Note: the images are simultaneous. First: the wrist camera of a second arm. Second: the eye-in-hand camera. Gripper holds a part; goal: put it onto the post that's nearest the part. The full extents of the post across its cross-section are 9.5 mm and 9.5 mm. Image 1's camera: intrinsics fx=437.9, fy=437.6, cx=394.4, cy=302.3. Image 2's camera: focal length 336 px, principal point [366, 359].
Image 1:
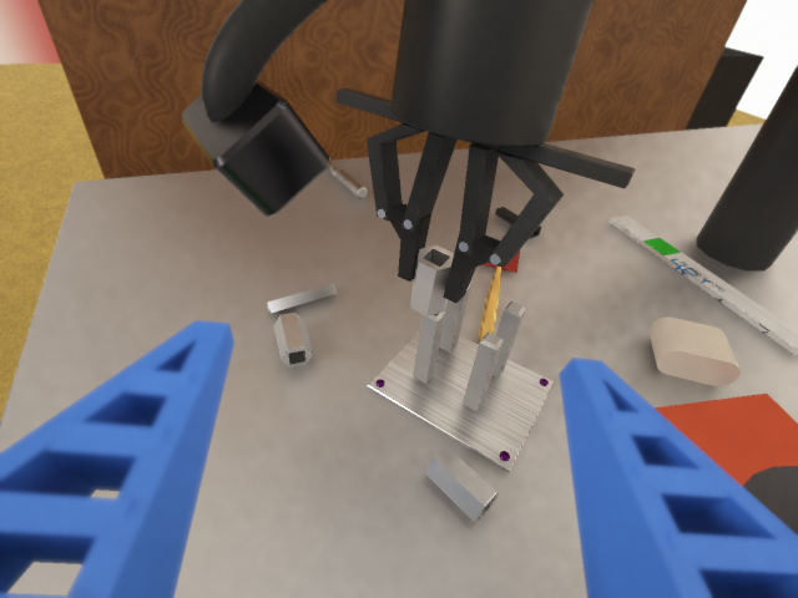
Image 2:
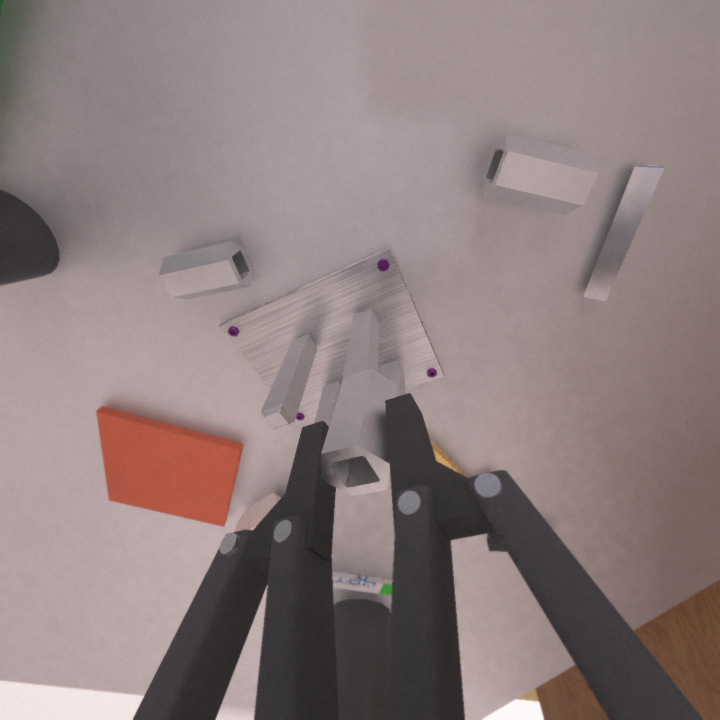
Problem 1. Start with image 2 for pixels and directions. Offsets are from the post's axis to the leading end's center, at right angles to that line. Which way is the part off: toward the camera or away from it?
Toward the camera, 3 mm.
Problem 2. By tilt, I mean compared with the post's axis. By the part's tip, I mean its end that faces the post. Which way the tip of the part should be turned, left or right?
It should be turned to the left.
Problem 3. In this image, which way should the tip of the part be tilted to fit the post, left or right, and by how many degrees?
Left, 4 degrees
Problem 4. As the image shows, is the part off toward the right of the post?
Yes
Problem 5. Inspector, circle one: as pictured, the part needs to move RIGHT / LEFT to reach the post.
Left
